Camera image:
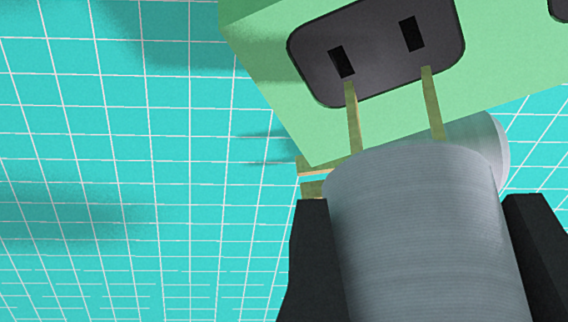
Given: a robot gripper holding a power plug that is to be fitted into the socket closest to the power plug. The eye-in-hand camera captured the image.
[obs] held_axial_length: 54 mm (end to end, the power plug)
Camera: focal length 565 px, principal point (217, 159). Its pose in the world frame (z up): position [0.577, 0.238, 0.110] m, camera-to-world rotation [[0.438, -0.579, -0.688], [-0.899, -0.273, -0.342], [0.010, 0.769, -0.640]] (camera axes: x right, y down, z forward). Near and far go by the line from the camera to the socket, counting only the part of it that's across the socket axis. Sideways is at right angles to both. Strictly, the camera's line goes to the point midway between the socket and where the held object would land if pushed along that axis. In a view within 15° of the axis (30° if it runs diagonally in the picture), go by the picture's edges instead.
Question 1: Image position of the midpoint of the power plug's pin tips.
(387, 84)

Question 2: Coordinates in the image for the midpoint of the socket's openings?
(375, 48)

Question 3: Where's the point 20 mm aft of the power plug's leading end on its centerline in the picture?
(403, 181)

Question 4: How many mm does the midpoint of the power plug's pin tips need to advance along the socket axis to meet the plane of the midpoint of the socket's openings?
5.8 mm

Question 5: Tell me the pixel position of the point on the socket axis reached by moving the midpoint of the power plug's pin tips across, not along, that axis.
(382, 70)

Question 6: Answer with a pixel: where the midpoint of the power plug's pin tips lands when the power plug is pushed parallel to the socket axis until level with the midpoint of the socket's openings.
(381, 62)

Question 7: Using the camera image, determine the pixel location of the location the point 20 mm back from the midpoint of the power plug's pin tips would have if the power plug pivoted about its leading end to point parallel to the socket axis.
(414, 174)

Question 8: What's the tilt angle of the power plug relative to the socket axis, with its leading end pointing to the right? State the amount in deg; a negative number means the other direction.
5.3

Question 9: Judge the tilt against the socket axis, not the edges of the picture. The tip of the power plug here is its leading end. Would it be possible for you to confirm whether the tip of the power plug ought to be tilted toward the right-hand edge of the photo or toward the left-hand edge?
It ought to be tilted toward the left-hand edge.

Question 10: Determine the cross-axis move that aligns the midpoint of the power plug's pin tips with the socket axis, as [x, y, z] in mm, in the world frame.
[2.1, 2.8, 0.0]

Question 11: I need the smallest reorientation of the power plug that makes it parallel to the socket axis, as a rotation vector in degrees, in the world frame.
[1, 6, 0]

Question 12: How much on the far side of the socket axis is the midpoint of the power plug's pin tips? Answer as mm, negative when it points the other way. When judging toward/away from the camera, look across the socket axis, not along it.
3.5

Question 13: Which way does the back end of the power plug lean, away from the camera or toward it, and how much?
Away from the camera, 3.4 degrees.

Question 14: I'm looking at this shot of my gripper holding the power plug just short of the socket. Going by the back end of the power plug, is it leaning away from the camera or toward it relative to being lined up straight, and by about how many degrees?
Away from the camera, 3.4°

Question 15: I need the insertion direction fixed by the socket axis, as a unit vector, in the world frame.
[0.00, 0.00, -1.00]

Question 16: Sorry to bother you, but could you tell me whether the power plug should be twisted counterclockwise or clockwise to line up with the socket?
Counterclockwise

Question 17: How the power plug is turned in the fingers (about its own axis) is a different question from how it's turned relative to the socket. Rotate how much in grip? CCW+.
-19.5°

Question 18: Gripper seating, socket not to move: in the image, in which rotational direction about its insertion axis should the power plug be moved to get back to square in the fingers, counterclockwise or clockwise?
Clockwise

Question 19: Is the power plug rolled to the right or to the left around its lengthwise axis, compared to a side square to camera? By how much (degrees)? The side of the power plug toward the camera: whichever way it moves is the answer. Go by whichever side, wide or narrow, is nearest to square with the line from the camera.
0.3 deg left

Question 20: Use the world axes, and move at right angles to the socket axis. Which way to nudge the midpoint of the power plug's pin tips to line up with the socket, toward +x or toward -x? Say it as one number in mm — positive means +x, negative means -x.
2.1
